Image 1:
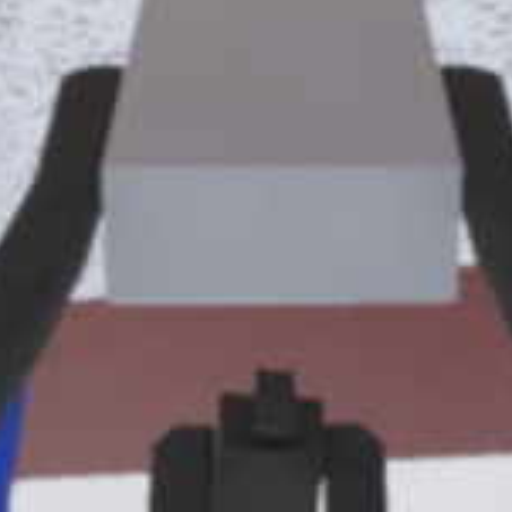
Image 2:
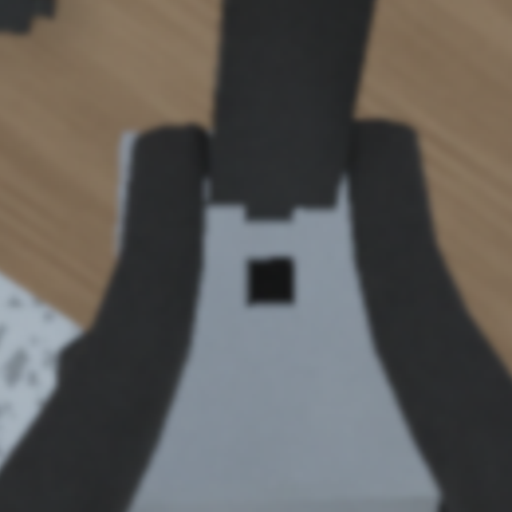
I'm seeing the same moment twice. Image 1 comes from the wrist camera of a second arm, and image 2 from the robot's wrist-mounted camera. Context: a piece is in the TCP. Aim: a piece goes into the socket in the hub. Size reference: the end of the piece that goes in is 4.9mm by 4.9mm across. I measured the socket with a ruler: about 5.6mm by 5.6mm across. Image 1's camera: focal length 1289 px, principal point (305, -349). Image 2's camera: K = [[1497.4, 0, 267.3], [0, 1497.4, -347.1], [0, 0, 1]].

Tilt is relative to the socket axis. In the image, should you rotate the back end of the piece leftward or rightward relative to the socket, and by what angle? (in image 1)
Rightward, 5.2°

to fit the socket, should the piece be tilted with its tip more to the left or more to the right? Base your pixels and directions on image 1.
left

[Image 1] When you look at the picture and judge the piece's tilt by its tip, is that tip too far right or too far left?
The tip is too far right.

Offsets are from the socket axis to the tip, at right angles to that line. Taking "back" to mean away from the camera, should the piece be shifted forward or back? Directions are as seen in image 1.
back

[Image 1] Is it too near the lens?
Yes

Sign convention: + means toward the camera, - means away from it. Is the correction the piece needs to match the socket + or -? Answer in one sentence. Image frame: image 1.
The correction is -.

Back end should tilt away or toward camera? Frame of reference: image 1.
toward

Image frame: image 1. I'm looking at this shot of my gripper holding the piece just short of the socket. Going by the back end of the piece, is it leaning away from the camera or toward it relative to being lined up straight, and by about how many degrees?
Away from the camera, 4.4°
